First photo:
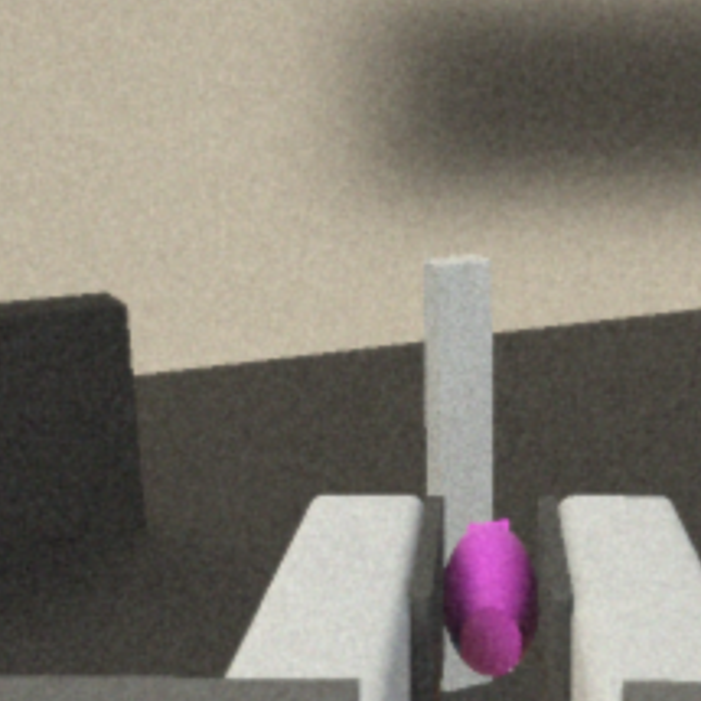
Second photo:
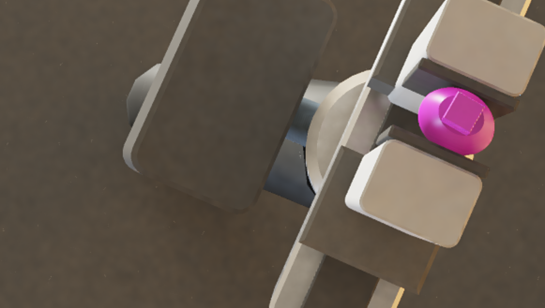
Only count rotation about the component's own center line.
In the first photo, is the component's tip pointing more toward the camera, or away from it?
Away
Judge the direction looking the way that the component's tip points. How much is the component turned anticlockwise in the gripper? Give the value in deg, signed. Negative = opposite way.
6
